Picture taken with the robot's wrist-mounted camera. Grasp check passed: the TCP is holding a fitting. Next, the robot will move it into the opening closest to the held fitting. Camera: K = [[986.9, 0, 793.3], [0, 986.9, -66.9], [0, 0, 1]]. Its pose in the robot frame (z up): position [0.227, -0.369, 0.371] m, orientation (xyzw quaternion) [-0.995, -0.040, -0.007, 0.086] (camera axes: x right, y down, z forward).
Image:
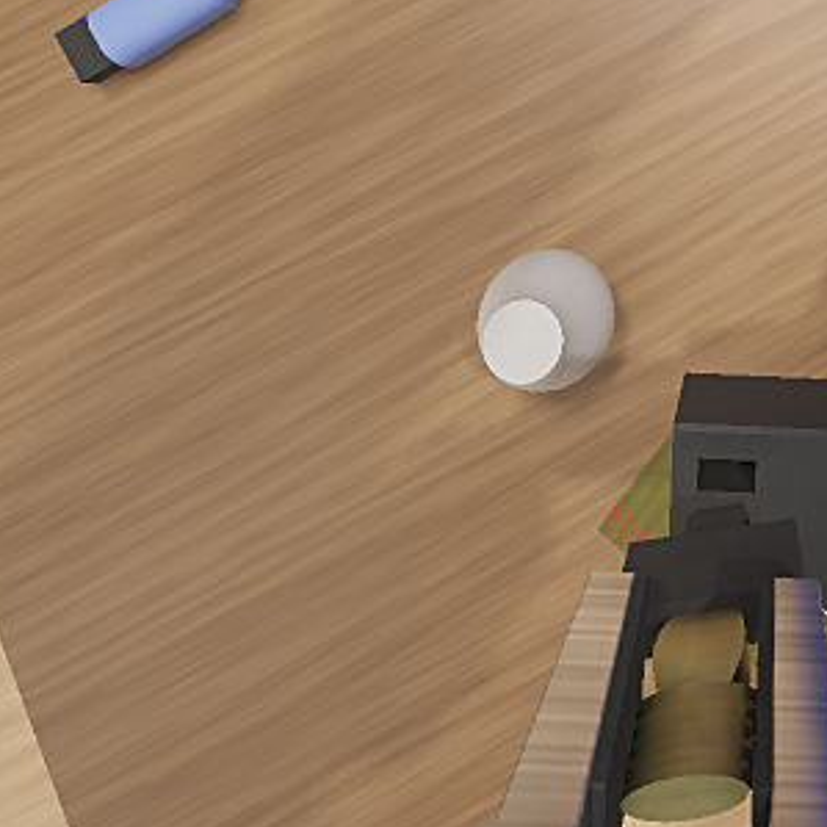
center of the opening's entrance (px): (726, 475)
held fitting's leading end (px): (720, 518)
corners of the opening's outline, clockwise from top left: (698, 458), (756, 460), (754, 493), (696, 490)
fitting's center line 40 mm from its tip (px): (686, 791)
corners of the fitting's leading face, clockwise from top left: (696, 509), (741, 503), (745, 526), (700, 533)
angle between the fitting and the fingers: 3°
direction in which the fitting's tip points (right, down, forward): [0.01, -0.09, 1.00]
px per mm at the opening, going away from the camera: 6.5
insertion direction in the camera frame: [0.00, -0.05, 1.00]
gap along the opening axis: 10.2 mm
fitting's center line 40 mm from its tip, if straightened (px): (691, 778)
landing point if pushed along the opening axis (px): (725, 474)
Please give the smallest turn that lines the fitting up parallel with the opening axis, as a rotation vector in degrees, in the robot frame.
[-2, 1, 0]
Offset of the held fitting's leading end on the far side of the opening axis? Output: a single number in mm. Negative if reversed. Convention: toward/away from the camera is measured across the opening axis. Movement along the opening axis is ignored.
-0.1
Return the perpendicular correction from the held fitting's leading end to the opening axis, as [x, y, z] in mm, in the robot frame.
[0.1, -0.1, 0.0]
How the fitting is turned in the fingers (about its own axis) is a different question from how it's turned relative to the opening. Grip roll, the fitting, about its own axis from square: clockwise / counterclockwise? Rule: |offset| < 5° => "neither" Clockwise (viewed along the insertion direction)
counterclockwise
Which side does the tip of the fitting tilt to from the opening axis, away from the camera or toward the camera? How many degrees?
toward, 2°
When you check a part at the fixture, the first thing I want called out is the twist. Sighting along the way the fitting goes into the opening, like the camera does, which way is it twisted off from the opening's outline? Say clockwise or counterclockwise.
counterclockwise
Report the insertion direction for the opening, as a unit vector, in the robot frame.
[0.00, 0.22, -0.98]
